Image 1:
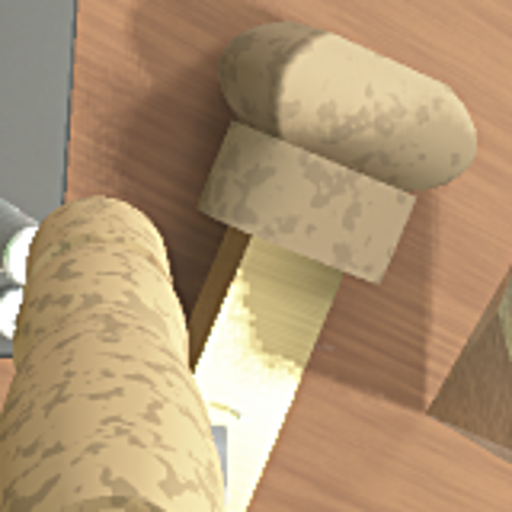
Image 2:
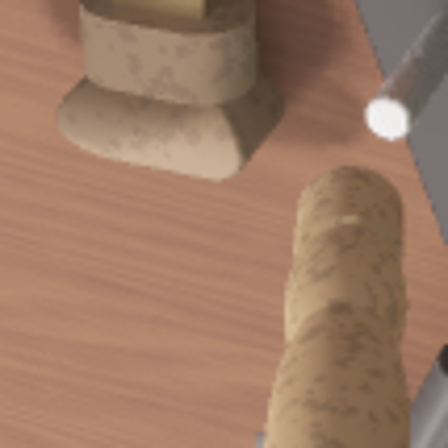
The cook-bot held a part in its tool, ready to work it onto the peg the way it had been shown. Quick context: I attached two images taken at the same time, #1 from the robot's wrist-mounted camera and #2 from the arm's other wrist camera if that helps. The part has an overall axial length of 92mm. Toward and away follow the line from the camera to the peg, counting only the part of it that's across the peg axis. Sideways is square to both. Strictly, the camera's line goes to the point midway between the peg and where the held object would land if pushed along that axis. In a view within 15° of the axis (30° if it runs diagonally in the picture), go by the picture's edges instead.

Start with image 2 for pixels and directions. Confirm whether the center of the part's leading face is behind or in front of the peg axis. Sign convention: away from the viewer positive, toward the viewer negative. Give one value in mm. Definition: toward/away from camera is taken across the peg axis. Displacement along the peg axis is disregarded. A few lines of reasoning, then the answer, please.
Image 2: leading end at (351,211), peg at (387,120)
Image 1: leading end at (96,265), peg at (34,258)
Let g be the gap along the axis, d the offset away from image 2's camera, and s the offset to the right in image 2
s ≈ 2.7 mm
In image 2 it looks 11.1 mm out along the axis: 0.6 g + 0.8 d - 0.01 s = 11.1
In image 1 it looks -2.7 mm across the axis (down is positive): -0.98 d - 0.22 s = -2.7
Solving: g = 15.7 mm, d = 2.1 mm
=> 2.1
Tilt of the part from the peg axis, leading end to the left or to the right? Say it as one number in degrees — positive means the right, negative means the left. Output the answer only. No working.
-13
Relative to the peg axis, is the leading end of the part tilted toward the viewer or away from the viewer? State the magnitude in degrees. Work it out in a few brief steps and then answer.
Leading end at (351,211)
30 mm back along its center line: (343,343)
If it were straight, that would be at (246,364)
The difference has a component of 58.1 px toward the viewer
At about 7.18 px/mm, that's 58.1 / 7.18 = 8.1 mm
Its rear end leans asin(8.1 / 30) = 16° that way, so its leading end points away from the viewer
=> Away, 16 deg
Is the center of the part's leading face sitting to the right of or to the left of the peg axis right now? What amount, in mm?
Right, 2.7 mm
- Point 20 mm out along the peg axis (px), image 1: (114,317)
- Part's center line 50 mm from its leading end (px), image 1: (106,483)
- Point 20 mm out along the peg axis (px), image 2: (326,206)
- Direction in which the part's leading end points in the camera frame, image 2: [-0.13, -0.42, 0.90]
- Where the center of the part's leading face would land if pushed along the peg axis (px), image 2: (397,144)
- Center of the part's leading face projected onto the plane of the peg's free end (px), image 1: (34,222)
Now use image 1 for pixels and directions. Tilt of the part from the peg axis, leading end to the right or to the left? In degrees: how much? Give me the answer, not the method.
Right, 21 deg
